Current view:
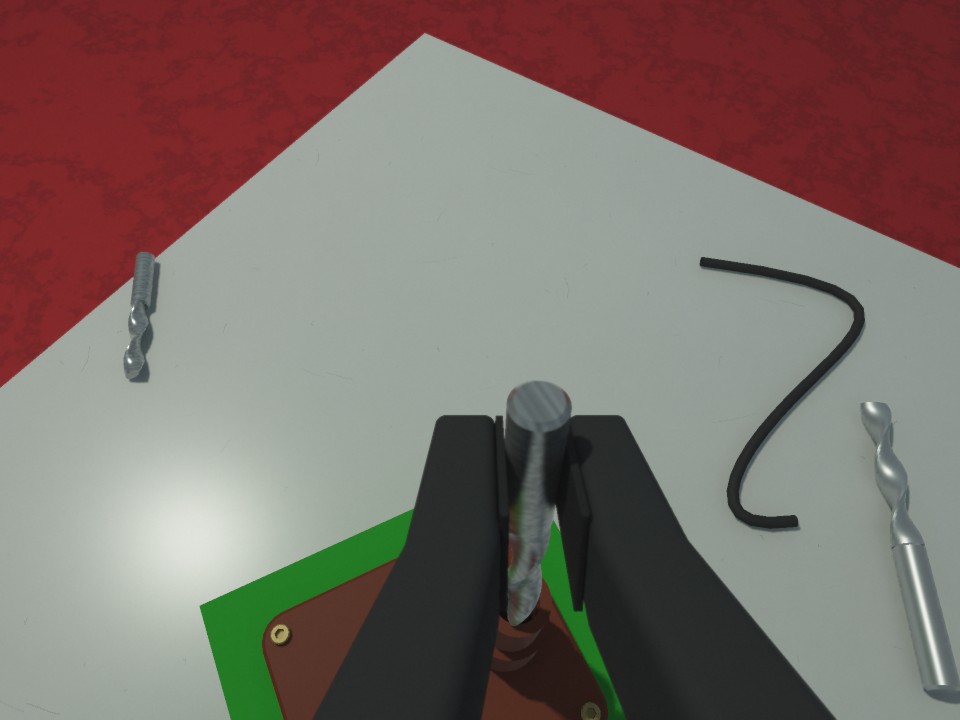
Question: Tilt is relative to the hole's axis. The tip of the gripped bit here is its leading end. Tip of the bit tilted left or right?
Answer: Right
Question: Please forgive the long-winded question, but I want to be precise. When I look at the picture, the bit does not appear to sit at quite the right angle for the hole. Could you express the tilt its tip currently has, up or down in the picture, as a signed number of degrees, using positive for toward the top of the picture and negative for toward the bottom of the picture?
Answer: -9.6°
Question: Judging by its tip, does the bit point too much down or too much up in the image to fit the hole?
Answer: down
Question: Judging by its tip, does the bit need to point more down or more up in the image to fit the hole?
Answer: up
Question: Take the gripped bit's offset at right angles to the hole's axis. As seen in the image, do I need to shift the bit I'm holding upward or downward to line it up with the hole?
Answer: upward
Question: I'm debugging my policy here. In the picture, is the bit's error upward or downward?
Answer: Downward
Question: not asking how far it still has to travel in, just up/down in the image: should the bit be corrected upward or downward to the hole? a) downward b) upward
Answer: b
